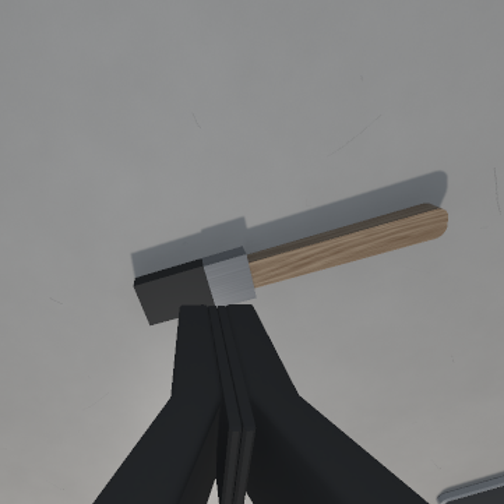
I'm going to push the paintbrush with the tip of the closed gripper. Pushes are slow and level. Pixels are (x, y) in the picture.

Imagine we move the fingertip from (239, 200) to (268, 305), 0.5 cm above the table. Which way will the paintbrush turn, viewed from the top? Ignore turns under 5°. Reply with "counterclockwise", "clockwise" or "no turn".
counterclockwise
